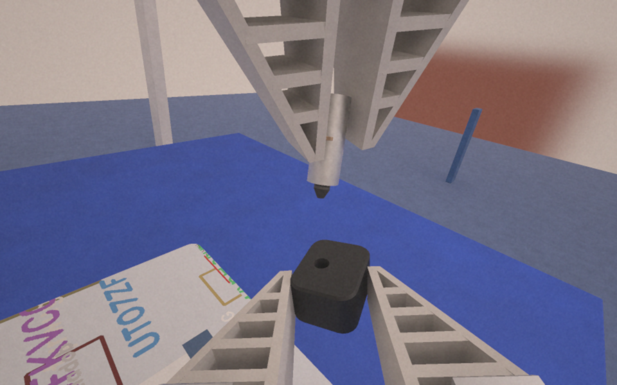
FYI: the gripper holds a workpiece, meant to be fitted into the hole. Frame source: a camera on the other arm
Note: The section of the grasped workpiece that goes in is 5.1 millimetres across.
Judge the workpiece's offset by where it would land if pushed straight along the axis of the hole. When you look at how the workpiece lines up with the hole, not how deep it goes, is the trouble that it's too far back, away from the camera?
No
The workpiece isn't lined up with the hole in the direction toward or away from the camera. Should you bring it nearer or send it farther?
Farther
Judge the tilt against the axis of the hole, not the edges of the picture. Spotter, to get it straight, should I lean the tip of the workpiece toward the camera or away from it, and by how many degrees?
Away from the camera, 13°
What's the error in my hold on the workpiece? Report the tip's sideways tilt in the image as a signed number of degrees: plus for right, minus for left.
-12°
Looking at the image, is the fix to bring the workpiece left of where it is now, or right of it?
The fix is to bring it left.
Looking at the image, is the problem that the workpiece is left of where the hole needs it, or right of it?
It's right of it.
